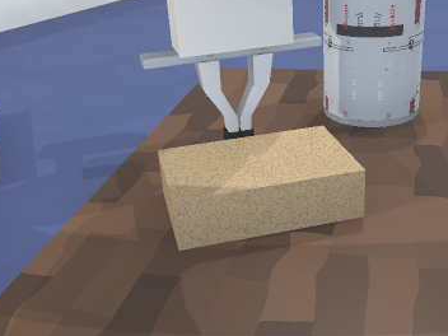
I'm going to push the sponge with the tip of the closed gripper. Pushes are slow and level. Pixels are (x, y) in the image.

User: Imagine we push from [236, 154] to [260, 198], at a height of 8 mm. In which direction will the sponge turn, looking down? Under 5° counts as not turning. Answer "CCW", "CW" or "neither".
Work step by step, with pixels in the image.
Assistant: In the image, it goes mostly down.
The center of mass is at [257, 182]. Projected to the push's height, it's at [258, 193].
The push's line passes through the center of mass.
Pushing down, through the center of mass, slides it with almost no turn.
Answer: neither
